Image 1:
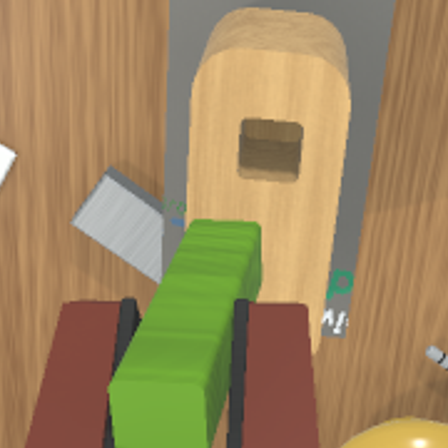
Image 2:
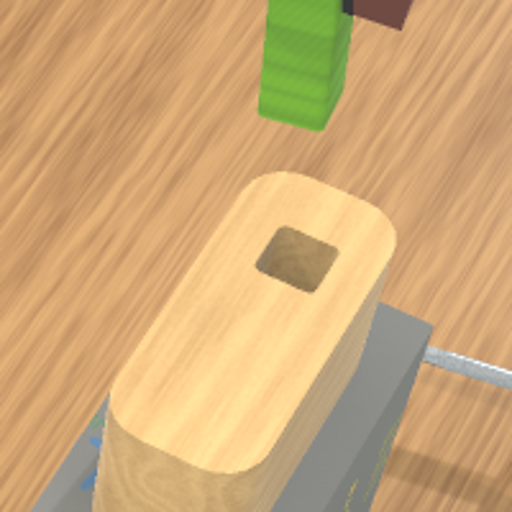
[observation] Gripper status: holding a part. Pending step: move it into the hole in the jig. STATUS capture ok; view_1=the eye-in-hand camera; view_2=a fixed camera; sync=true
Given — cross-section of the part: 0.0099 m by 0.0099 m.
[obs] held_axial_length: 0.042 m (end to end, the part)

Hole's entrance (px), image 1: x=270, y=151
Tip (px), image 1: x=226, y=253
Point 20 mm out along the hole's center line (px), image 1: x=264, y=196
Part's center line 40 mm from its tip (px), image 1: x=163, y=411
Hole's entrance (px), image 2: x=297, y=259
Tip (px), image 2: x=300, y=100
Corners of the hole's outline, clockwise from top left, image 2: x=281, y=223, x=342, y=250, x=313, y=295, x=251, y=268
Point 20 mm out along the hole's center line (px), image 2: x=319, y=170
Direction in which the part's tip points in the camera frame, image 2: [0.07, 0.51, 0.86]
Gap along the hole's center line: 35 mm
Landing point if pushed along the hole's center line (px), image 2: x=262, y=260
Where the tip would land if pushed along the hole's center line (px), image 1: x=242, y=165

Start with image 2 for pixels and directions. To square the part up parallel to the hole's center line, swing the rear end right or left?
Right

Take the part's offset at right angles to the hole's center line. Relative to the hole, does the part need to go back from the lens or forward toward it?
Back from the lens, 2 mm.

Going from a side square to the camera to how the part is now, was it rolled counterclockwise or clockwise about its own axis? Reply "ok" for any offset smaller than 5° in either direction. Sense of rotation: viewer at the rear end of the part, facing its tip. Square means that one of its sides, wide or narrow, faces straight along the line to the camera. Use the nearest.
Clockwise
